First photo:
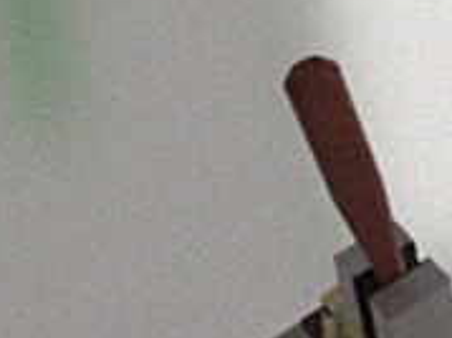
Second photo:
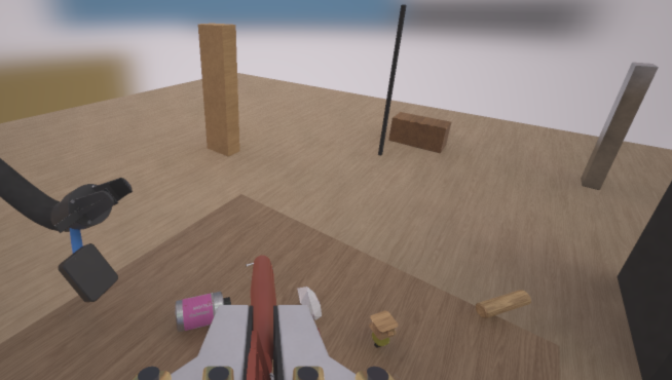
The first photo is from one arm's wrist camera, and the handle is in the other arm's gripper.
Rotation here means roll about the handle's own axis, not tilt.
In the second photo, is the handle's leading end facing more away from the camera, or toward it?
away

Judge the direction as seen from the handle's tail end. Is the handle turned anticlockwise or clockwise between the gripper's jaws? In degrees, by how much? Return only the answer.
anticlockwise, 17°

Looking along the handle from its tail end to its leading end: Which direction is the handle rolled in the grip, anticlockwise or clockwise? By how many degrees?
anticlockwise, 17°

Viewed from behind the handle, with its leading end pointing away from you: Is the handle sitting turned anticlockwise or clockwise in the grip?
anticlockwise

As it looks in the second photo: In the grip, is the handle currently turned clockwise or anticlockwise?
anticlockwise
